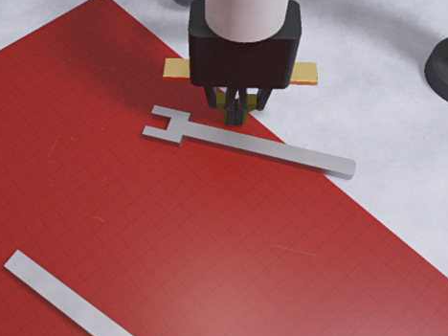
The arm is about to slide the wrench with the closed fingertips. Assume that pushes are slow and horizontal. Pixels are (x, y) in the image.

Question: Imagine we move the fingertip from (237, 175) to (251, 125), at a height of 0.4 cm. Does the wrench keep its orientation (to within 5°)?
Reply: No.
